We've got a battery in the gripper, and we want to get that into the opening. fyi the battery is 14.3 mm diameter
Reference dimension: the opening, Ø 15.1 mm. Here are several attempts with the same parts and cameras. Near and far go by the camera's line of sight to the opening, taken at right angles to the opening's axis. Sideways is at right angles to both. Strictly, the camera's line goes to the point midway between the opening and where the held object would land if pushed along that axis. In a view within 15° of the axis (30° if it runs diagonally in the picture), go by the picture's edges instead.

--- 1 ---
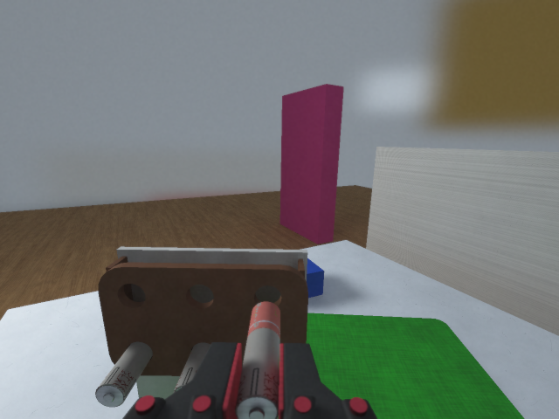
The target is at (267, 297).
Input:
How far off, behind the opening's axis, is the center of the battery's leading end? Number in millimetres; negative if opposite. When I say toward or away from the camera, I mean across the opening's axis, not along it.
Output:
0
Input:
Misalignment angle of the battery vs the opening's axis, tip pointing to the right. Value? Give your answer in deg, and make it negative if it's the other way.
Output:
0
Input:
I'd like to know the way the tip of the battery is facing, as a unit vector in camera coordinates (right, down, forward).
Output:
[-0.01, -0.29, 0.96]

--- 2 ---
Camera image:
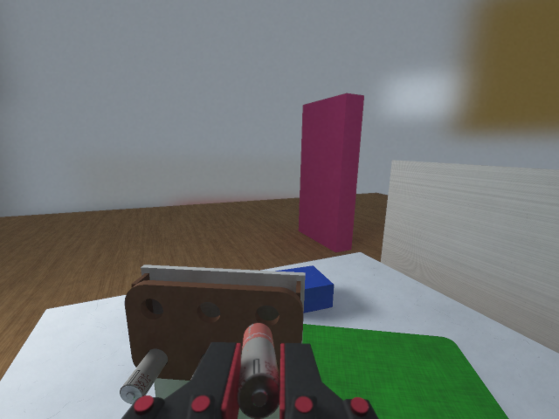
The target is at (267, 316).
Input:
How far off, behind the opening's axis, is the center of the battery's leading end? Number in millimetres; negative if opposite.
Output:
-9
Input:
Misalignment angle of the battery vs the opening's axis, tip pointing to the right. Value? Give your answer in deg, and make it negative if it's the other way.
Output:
-6
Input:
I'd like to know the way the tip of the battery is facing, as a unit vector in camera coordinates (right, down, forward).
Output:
[-0.12, 0.07, 0.99]

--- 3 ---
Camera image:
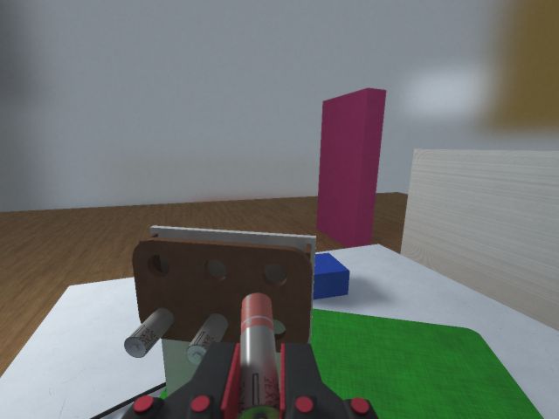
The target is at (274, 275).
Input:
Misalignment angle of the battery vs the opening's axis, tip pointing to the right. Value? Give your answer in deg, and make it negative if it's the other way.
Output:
-19
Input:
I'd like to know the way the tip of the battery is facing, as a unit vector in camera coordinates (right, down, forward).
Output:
[-0.12, -0.46, 0.88]

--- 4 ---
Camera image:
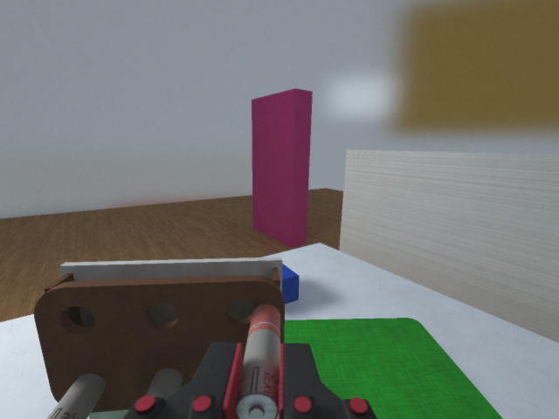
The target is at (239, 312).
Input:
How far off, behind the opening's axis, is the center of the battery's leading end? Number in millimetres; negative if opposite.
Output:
2
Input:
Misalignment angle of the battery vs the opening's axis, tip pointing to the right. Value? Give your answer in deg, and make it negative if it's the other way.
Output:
6
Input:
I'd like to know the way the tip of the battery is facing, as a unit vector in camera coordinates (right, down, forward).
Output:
[-0.01, -0.24, 0.97]

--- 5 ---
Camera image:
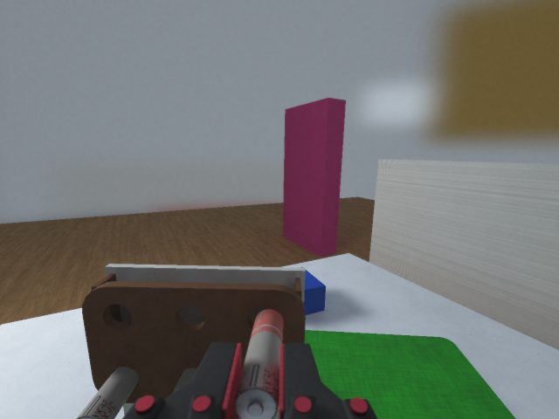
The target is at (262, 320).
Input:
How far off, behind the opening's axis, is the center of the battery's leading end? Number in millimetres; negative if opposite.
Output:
-2
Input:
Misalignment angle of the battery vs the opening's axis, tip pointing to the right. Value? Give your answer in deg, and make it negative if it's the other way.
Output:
2
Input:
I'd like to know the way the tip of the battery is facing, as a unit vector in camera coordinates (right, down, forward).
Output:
[0.03, -0.16, 0.99]
